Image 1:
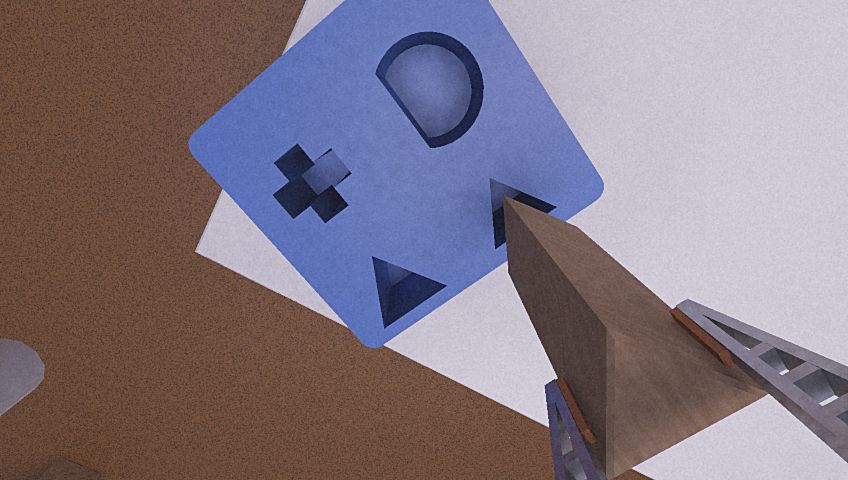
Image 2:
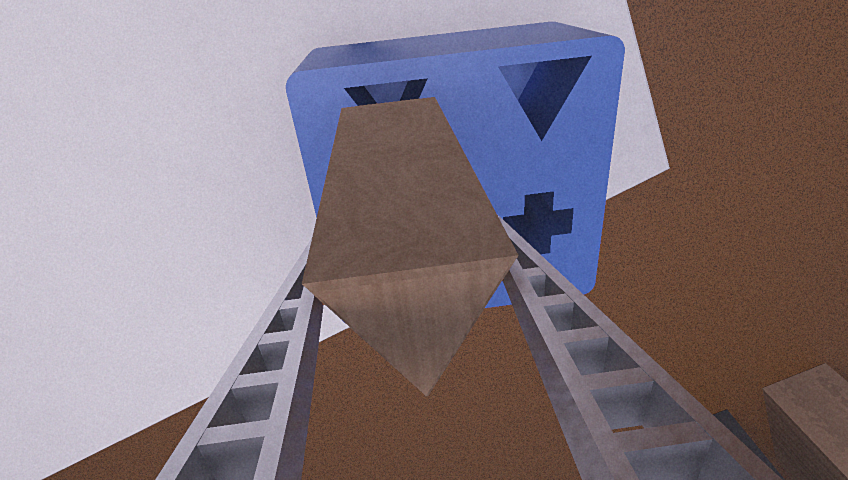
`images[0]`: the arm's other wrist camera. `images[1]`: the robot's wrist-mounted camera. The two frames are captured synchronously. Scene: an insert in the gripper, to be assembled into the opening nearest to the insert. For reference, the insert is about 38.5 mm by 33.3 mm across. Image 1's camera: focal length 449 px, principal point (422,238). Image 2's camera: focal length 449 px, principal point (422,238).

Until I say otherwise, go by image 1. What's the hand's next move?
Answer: It's lined up and straight, so guide it straight in.
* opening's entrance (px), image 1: (513,212)
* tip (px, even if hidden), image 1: (528,231)
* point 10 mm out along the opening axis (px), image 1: (517,216)
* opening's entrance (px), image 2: (389,107)
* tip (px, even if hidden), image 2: (391,128)
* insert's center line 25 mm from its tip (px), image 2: (394,147)
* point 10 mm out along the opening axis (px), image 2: (389,113)
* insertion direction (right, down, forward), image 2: [-0.09, -0.50, 0.86]
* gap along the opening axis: 36 mm
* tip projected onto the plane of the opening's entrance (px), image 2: (389,107)
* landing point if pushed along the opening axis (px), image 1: (514,212)
